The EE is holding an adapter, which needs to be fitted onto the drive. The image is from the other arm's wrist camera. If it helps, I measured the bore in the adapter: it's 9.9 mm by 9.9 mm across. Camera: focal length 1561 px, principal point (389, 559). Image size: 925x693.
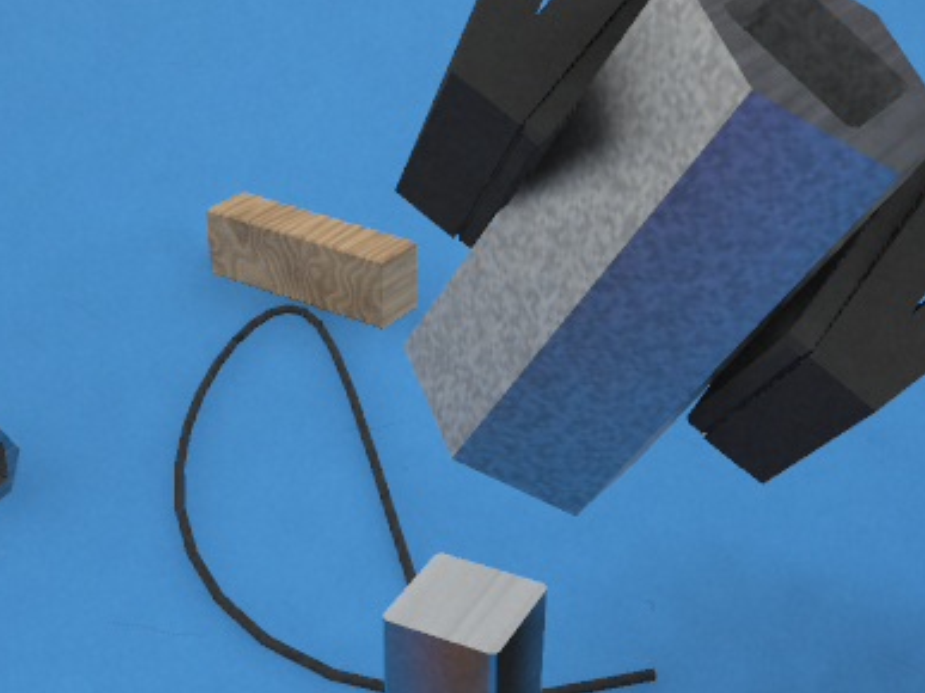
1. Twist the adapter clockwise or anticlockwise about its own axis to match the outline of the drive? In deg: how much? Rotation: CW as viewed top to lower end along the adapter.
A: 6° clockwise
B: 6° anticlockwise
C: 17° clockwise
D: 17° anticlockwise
B
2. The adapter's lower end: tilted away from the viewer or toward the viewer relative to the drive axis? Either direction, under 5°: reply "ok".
away
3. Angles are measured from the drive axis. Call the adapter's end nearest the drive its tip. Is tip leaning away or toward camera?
away
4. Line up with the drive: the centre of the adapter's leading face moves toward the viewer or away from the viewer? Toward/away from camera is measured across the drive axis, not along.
toward
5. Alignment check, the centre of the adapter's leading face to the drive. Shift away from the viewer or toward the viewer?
toward
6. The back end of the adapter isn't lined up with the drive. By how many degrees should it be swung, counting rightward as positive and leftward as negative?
-29°
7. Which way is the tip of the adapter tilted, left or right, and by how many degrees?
Left, 29 degrees
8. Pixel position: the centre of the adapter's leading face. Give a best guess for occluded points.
(521, 405)
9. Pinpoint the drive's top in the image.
(465, 601)
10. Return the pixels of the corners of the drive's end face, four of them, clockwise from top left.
(437, 551), (549, 585), (496, 656), (379, 618)
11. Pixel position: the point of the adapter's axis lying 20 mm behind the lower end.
(689, 204)
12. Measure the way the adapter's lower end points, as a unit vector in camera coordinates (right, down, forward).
[-0.45, 0.55, 0.70]
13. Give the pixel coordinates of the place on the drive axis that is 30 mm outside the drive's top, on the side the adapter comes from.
(473, 225)
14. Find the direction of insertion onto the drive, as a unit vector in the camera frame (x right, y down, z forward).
[0.01, 0.81, 0.59]
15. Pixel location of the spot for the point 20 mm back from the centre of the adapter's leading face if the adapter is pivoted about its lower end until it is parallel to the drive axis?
(532, 128)
